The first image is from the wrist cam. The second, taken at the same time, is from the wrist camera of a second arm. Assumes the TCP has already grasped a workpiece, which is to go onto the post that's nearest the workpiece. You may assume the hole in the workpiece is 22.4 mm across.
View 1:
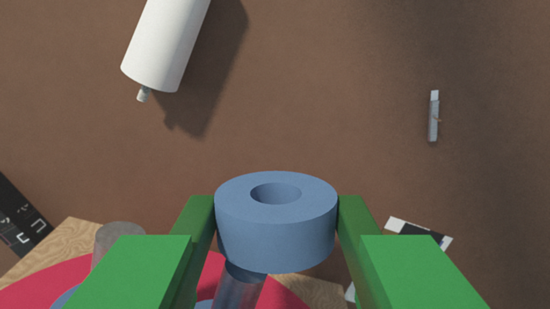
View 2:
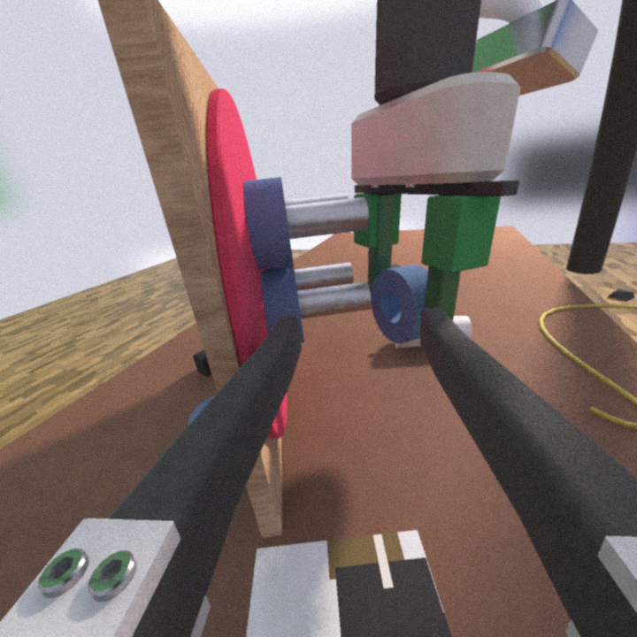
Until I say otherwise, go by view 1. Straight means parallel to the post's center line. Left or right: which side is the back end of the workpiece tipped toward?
Left
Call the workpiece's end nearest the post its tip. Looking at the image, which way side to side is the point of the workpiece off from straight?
Right
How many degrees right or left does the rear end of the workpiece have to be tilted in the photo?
17° right.
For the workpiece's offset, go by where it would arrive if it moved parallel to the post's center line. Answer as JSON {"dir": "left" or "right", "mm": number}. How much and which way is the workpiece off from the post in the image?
{"dir": "right", "mm": 7.8}
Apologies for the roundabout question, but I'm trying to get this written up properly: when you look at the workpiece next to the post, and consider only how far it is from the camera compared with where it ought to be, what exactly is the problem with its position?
It's too far from the camera
